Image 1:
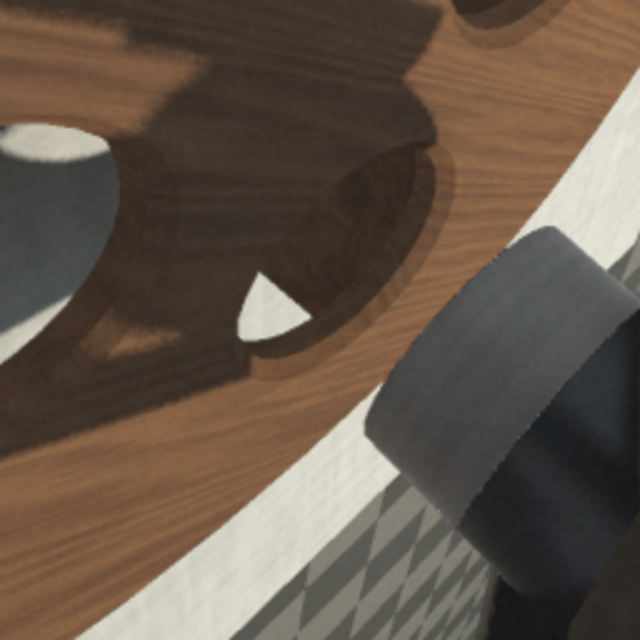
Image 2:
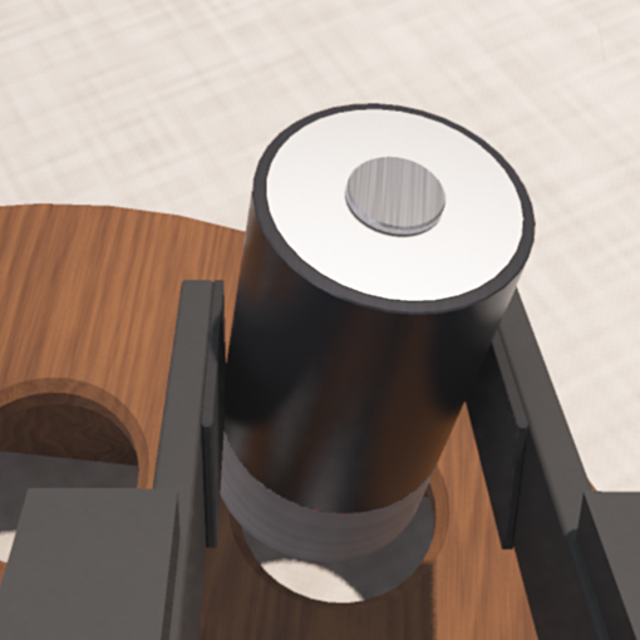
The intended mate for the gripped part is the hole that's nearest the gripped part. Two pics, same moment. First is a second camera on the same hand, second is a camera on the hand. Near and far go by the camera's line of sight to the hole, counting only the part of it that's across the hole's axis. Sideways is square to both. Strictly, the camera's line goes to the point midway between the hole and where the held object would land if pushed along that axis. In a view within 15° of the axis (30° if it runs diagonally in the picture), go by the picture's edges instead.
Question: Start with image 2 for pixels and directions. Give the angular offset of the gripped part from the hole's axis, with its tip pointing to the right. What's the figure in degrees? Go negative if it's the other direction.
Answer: -6
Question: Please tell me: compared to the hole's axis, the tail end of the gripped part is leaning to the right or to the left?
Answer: Right
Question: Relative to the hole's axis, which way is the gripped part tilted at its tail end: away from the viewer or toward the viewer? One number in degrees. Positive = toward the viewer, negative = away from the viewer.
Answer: -4
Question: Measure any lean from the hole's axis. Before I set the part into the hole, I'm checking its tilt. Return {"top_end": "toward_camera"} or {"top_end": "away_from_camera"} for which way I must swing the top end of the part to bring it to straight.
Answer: {"top_end": "toward_camera"}
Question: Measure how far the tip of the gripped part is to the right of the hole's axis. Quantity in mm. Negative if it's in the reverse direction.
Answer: -3.7
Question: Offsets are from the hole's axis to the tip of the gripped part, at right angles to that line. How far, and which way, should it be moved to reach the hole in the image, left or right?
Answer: 3.7 mm right
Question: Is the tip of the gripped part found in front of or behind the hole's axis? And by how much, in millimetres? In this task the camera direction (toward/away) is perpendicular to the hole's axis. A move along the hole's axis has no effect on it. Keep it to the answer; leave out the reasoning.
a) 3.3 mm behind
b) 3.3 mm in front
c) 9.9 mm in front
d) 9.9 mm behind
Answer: b
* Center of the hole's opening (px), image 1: [357, 260]
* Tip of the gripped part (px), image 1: [466, 327]
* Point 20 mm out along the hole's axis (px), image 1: [468, 350]
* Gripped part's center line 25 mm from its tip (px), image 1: [618, 471]
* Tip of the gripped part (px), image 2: [318, 464]
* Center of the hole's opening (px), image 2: [338, 501]
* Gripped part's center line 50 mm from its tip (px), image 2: [377, 259]
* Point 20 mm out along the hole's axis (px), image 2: [343, 446]
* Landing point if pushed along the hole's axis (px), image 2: [314, 517]
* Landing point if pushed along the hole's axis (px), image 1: [355, 239]
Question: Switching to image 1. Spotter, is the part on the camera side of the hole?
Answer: Yes
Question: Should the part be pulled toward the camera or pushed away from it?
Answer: pushed
